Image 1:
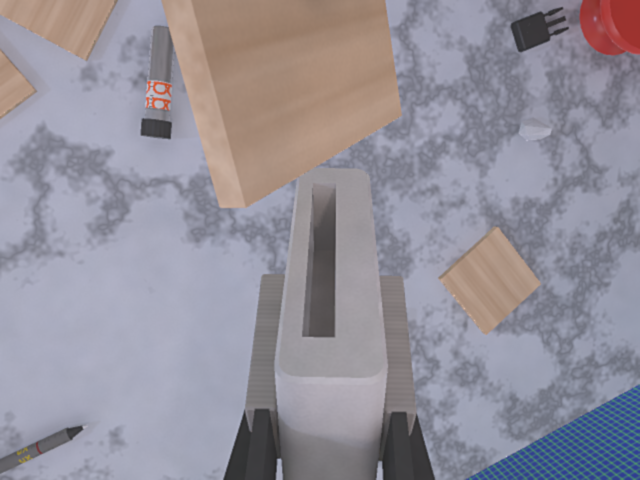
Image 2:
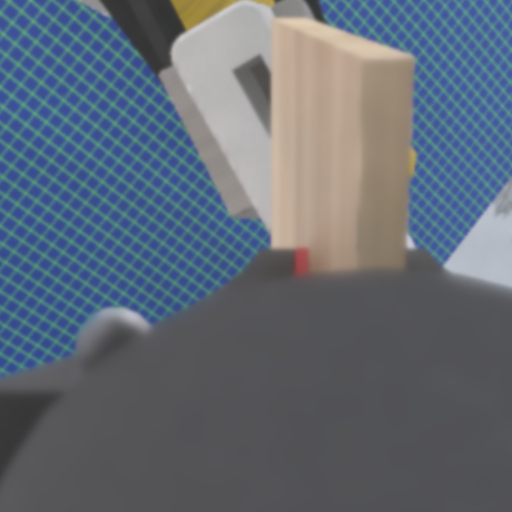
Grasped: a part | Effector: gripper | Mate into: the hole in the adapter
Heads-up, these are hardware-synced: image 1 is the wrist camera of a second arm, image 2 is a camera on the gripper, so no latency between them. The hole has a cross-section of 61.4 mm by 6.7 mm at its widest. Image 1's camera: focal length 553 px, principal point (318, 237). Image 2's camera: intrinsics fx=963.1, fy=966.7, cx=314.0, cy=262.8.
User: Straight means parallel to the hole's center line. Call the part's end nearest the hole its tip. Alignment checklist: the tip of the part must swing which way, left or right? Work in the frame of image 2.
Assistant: right

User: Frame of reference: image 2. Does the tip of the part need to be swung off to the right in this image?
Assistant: Yes.

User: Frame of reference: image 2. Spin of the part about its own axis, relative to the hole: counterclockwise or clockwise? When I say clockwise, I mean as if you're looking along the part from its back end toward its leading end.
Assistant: clockwise

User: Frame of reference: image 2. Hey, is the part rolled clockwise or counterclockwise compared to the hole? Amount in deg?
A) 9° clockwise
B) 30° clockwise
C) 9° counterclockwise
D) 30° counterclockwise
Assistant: B

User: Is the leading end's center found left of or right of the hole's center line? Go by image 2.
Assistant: left

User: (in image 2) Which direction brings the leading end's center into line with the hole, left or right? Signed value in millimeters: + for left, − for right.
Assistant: -3.7

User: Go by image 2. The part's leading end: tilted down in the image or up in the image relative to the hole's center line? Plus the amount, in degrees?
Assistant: 5° up

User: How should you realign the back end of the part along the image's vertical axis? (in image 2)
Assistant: Tilt it up

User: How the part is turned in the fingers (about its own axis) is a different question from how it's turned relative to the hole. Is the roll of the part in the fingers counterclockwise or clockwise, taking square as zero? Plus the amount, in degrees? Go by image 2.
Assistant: 1° clockwise

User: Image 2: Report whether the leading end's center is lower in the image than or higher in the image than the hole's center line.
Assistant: higher

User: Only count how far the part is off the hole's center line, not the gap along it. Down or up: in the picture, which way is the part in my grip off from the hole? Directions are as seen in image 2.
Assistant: up
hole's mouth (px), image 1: (322, 245)
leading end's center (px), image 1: (327, 153)
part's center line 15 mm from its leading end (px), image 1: (312, 80)
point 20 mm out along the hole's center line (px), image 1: (322, 172)
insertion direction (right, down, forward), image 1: [0.00, 0.82, 0.58]
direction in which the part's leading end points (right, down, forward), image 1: [0.20, 0.91, 0.36]
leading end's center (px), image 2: (288, 197)
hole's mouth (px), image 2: (321, 197)
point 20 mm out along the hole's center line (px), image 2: (312, 213)
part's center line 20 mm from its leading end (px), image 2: (310, 228)
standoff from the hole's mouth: 27.4 mm
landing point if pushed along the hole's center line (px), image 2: (303, 176)
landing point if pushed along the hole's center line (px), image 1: (326, 259)
